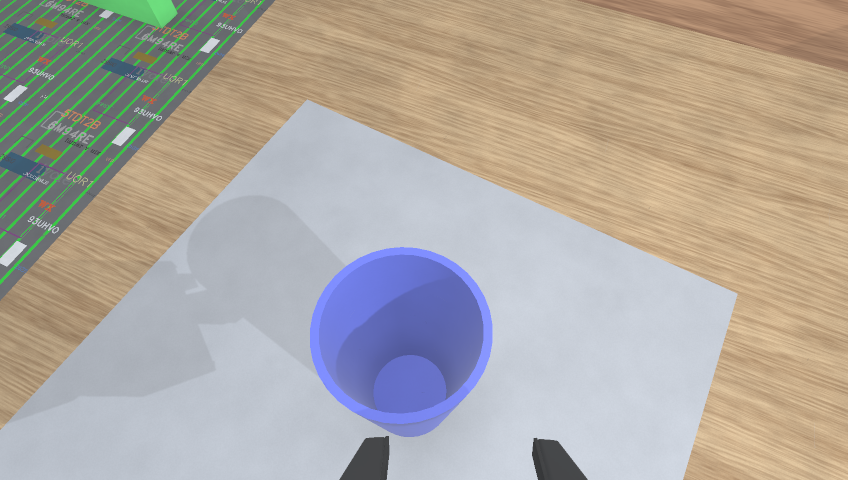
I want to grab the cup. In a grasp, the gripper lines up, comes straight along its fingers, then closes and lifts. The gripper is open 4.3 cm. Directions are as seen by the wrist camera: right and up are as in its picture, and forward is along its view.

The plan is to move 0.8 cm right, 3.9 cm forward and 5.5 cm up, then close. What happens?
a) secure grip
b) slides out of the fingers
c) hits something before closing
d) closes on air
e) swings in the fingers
d

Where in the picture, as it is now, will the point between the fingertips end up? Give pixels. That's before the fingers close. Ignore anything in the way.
(474, 256)

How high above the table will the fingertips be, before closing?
13.0 cm

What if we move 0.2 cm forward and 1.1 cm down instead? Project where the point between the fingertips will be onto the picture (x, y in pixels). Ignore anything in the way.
(460, 479)

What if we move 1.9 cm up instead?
(460, 381)

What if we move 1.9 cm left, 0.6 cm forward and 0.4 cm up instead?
(400, 423)

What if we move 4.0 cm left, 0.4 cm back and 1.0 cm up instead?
(324, 418)
